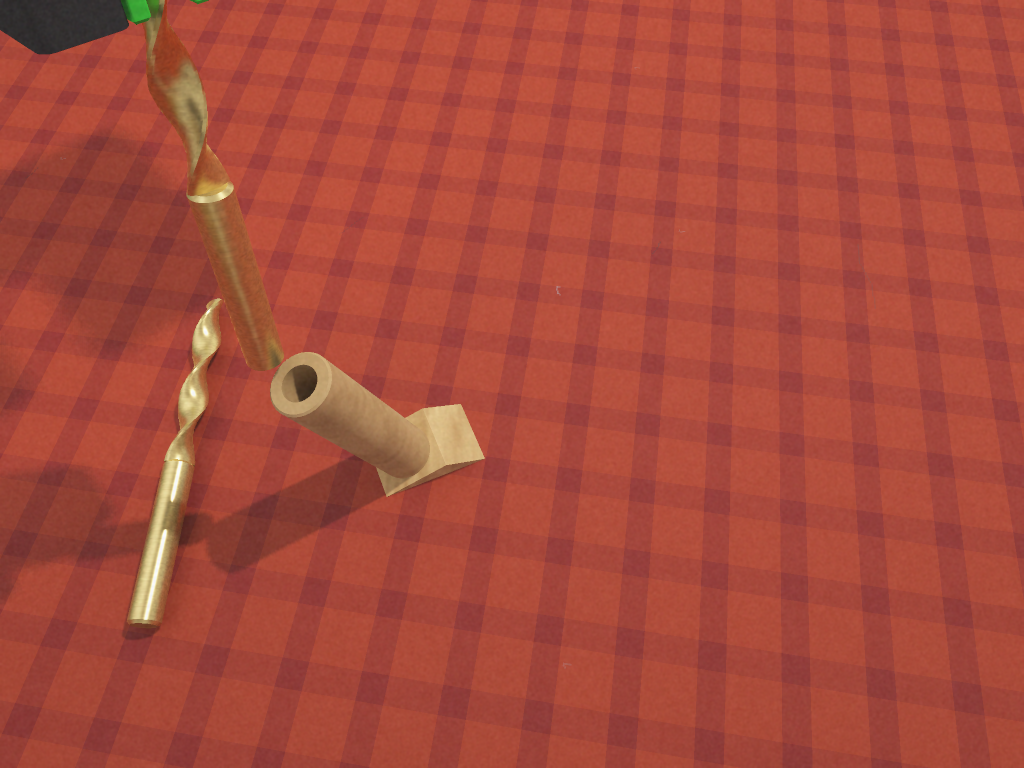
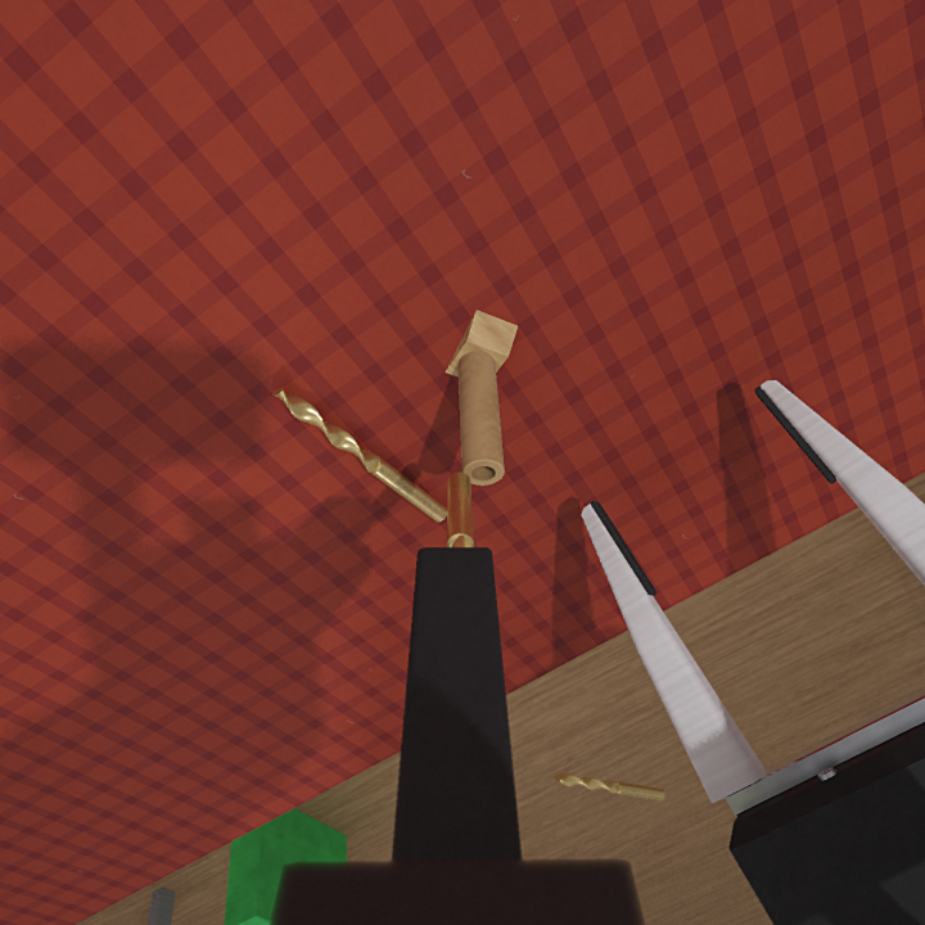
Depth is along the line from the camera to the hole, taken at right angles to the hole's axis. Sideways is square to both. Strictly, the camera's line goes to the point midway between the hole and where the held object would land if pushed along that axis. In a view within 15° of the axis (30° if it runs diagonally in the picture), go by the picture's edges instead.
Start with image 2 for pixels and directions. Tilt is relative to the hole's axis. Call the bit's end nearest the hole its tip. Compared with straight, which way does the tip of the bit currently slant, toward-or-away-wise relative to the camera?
Away from the camera
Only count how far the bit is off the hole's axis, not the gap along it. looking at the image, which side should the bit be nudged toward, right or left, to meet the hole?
right
